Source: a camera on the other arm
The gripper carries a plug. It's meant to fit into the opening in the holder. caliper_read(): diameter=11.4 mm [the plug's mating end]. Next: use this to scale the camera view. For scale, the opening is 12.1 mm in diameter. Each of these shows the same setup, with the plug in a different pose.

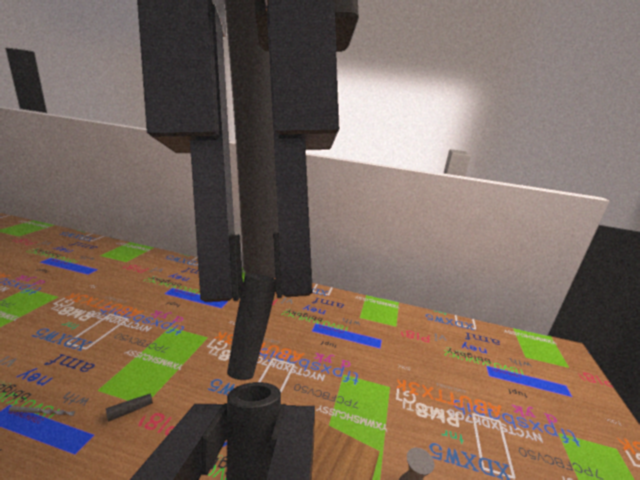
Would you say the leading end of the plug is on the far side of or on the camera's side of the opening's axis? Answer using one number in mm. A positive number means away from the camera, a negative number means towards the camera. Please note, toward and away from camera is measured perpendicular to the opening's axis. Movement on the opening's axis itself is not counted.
1.6

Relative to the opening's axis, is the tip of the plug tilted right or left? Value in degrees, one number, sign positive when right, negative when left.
-11.3

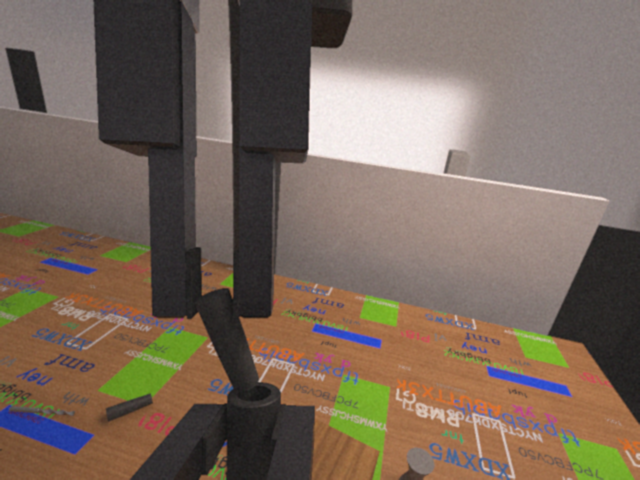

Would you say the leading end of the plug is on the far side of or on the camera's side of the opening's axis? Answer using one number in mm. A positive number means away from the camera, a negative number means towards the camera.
2.9

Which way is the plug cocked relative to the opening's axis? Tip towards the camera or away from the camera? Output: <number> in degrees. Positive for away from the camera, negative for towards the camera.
8.3

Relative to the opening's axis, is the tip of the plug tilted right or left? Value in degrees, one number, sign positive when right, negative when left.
19.1

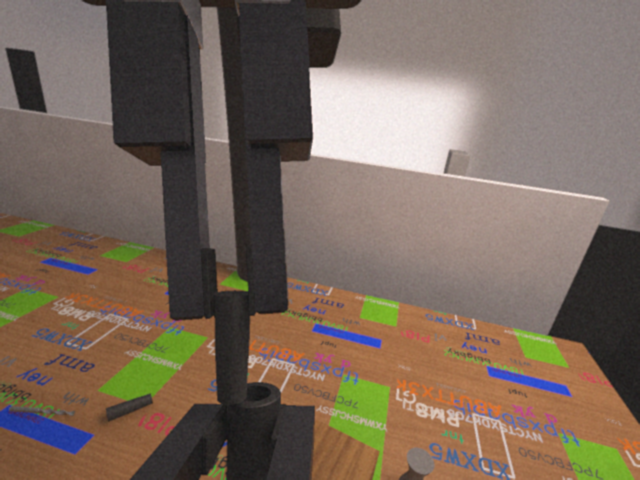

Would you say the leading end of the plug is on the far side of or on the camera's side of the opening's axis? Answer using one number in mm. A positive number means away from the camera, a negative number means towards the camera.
-5.0

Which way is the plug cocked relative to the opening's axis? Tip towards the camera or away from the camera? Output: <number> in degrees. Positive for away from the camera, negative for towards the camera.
0.0

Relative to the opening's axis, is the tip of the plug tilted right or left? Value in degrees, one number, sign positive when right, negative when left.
0.0

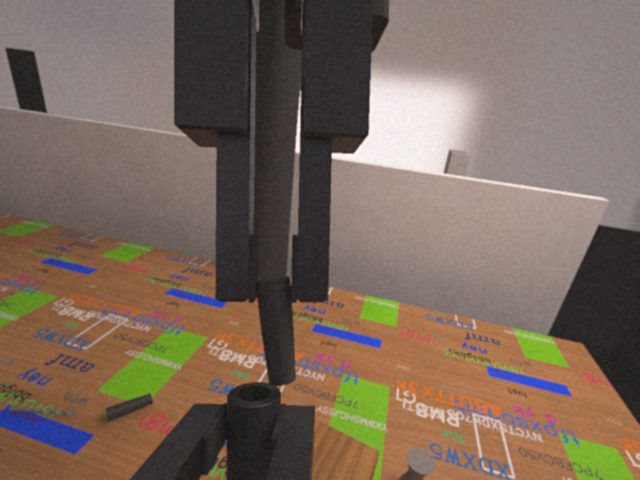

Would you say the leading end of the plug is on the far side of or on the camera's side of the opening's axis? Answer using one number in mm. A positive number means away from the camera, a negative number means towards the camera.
-3.8

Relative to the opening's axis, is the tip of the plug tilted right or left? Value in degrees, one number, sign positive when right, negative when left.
6.3

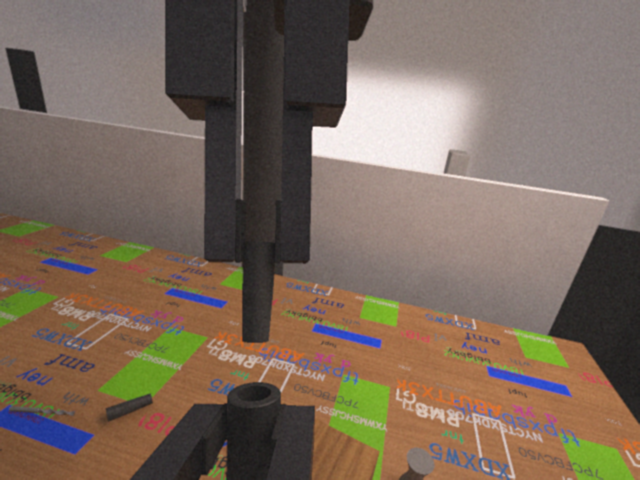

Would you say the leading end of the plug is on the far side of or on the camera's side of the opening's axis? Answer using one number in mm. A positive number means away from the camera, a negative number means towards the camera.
2.1

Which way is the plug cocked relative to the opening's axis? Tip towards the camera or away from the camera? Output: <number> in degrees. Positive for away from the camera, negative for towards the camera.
-7.7

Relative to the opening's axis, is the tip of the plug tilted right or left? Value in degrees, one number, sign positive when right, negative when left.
-2.0

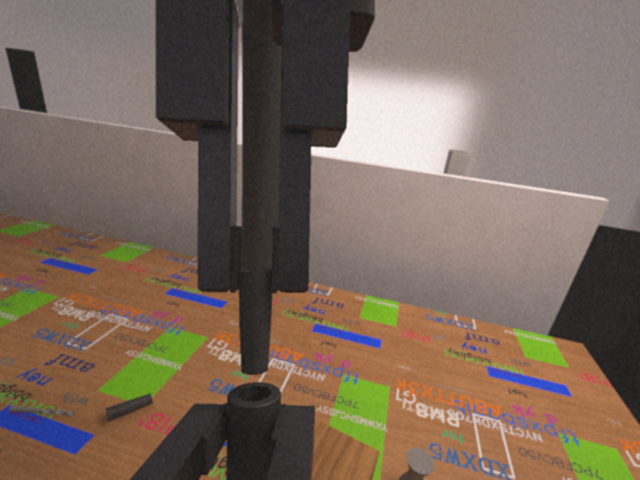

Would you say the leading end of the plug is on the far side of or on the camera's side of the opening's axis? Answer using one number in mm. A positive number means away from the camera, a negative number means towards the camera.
0.0

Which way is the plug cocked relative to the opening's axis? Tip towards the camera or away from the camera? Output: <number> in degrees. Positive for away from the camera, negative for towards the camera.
0.0

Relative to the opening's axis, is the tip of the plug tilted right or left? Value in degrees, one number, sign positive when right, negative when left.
0.0
